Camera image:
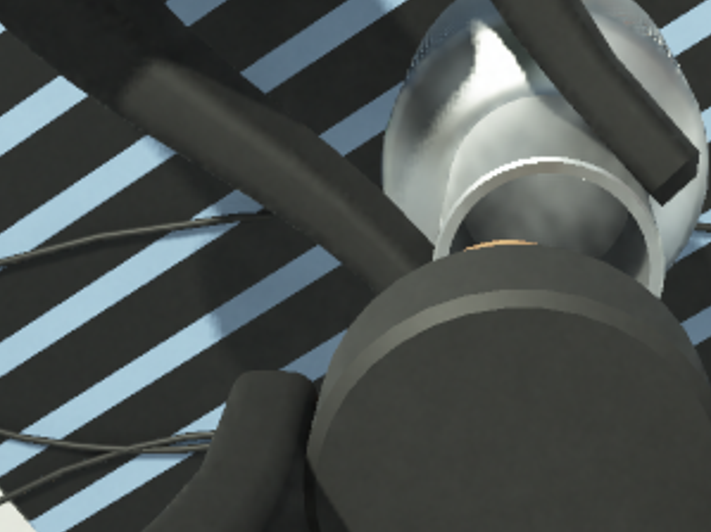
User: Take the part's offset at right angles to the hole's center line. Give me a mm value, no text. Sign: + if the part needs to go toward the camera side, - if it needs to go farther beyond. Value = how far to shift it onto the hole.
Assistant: -3

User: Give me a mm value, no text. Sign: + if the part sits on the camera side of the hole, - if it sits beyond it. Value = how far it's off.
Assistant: 3

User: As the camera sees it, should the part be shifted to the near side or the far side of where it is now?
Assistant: the far side

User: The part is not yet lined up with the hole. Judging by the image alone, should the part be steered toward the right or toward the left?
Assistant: Toward the right

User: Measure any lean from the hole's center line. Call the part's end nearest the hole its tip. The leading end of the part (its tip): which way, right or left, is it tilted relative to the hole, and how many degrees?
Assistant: Left, 2°

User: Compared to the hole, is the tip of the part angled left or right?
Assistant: Left.
